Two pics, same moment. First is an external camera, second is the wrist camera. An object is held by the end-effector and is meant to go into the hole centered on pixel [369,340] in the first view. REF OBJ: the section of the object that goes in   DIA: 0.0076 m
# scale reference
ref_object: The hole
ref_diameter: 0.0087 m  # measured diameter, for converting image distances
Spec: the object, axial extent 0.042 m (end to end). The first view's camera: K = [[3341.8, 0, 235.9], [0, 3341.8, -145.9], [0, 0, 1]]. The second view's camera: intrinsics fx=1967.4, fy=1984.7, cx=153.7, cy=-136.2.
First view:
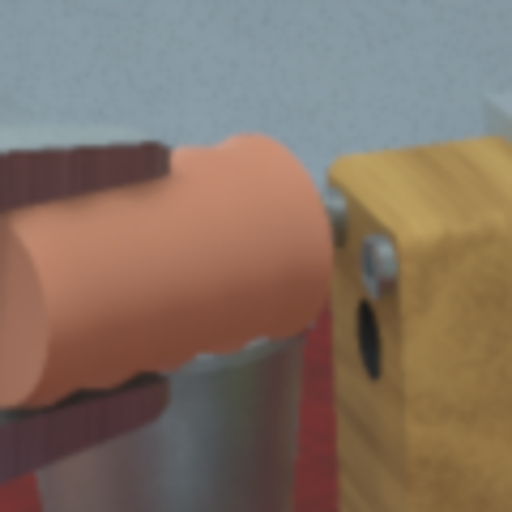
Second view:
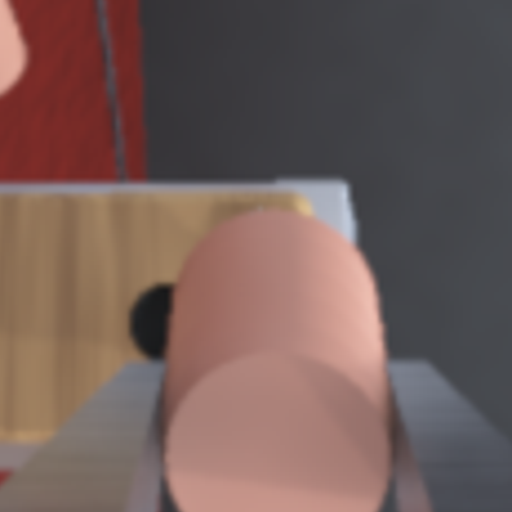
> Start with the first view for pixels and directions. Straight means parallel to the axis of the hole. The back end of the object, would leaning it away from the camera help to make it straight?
Yes
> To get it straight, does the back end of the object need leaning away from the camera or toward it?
Away from the camera
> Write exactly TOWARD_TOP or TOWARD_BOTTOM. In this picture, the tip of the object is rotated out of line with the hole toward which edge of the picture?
TOWARD_TOP
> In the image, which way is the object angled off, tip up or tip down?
Tip up
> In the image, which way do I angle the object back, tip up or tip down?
Tip down
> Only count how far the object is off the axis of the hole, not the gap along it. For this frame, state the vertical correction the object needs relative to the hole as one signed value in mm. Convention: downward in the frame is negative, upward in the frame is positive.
-12.6 mm
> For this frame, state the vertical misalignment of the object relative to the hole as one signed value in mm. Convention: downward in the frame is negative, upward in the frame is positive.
+12.6 mm
